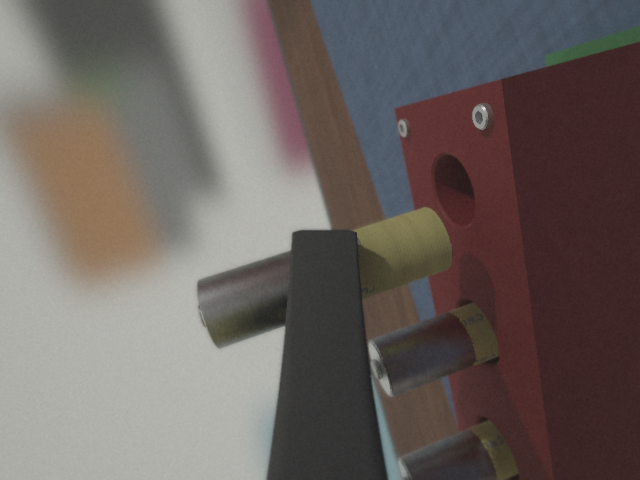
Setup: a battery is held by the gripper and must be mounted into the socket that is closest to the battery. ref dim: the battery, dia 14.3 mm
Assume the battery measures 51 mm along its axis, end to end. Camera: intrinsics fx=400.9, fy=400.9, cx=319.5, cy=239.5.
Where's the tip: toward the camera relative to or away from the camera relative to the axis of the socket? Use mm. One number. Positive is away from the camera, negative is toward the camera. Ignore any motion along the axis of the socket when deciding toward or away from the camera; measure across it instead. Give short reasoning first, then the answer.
Tip at (435, 238), socket at (451, 191)
Gap along the axis ≈ 9.4 mm
Pushed straight in, it lands at (474, 225)
Its miss has a component of 10.9 px toward the camera
Scale that way ≈ 2.25 px/mm
Offset = 10.9 / 2.25 = 4.8 mm
Answer: -4.8
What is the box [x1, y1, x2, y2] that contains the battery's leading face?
[419, 206, 453, 269]
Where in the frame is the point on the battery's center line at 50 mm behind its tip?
(207, 314)
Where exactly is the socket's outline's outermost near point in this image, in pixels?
(469, 183)
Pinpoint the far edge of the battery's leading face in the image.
(422, 240)
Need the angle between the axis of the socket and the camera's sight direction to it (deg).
62°
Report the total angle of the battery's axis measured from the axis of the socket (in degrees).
0°
